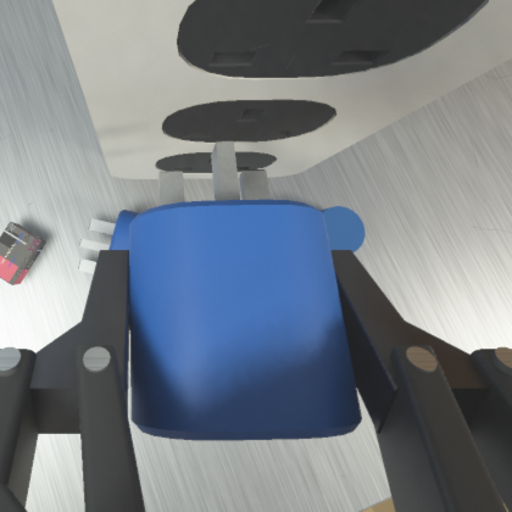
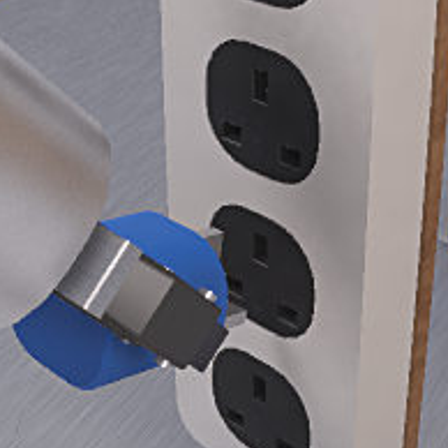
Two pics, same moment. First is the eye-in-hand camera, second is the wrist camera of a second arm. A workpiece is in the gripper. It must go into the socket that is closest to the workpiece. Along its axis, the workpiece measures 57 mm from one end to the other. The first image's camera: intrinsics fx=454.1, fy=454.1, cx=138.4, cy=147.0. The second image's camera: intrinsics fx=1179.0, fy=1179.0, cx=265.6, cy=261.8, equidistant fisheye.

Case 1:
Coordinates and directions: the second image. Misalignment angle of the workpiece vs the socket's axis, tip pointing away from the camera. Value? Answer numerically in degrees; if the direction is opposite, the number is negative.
6

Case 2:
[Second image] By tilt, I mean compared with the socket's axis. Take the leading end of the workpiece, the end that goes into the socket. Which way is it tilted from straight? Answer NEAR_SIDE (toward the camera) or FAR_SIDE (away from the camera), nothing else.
FAR_SIDE

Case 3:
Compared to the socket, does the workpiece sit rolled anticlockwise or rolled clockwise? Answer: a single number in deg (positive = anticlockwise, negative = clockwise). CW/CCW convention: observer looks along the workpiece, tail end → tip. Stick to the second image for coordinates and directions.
0

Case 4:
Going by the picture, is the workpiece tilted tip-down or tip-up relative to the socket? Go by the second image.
tip-down

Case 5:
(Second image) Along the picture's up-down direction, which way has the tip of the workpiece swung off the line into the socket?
Downward

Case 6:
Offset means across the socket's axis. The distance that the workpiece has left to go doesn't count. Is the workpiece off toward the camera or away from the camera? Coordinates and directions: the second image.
away from the camera
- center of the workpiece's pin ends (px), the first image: (216, 158)
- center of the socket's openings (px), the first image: (244, 124)
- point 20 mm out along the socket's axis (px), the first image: (250, 201)
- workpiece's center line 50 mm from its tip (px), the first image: (238, 384)
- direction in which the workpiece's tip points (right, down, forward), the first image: [-0.02, -0.92, 0.40]
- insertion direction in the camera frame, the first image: [-0.01, -0.97, 0.24]
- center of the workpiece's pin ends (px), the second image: (215, 267)
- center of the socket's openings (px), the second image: (259, 271)
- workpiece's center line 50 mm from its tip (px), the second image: (74, 309)
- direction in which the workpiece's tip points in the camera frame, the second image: [0.69, -0.21, 0.69]
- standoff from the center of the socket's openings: 9 mm
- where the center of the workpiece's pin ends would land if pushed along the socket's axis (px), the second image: (239, 255)
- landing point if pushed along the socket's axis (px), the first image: (214, 122)
